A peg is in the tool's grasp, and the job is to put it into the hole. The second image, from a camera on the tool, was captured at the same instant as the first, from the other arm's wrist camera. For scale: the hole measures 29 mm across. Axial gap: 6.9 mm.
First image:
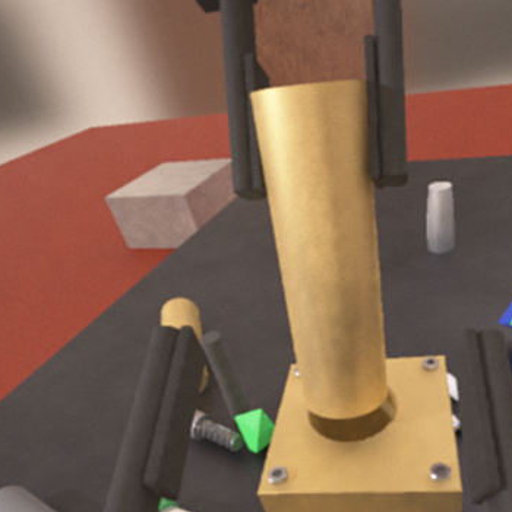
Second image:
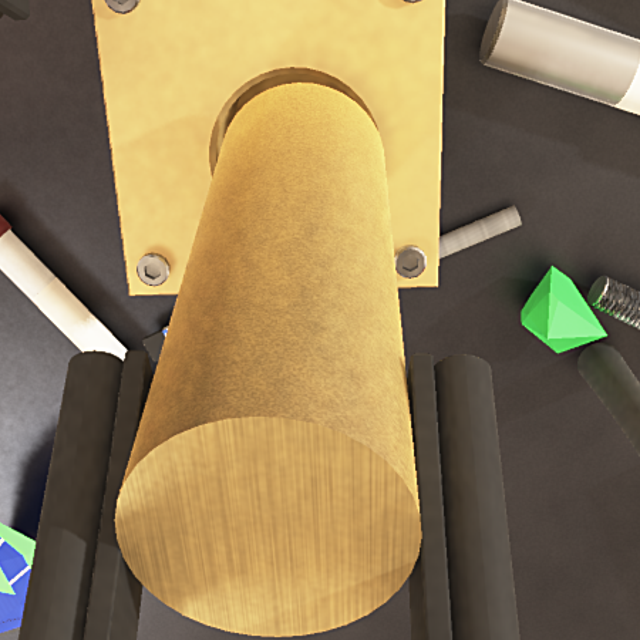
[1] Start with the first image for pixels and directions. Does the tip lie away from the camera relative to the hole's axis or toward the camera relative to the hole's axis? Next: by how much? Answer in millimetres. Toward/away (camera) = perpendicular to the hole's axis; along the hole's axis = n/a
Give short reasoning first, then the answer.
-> Tip at x=345, y=393, hole at x=352, y=407
Gap along the axis ≈ 6.9 mm
Pushed straight in, it lands at x=348, y=407
Its miss has a component of 0.6 px away from the camera
Scale that way ≈ 2.07 px/mm
Offset = 0.6 / 2.07 = 0.3 mm
So: Away, 0.3 mm

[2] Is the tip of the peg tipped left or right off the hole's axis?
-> Left

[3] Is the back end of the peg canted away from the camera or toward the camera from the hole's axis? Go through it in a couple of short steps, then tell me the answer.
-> Tip at x=345, y=393
50 mm back along its center line: x=327, y=247
If it were straight, that would be at x=318, y=260
The difference has a component of 15.0 px away from the camera
At about 1.62 px/mm, that's 15.0 / 1.62 = 9.3 mm
Its back end leans asin(9.3 / 50) = 11° that way, so its tip points toward the camera
So: Away

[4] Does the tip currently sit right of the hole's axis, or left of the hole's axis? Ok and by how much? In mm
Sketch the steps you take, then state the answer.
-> Tip at x=345, y=393, hole at x=352, y=407
Gap along the axis ≈ 6.9 mm
Pushed straight in, it lands at x=348, y=407
Its miss has a component of 4.1 px left
Scale that way ≈ 2.89 px/mm
Offset = 4.1 / 2.89 = 1.4 mm
So: Left, 1.4 mm
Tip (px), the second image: x=302, y=165
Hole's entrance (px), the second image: x=295, y=158
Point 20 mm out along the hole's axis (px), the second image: x=292, y=181
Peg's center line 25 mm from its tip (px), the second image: x=296, y=229
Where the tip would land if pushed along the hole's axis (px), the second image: x=303, y=158

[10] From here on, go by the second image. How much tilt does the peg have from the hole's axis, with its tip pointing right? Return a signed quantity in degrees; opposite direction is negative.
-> 1
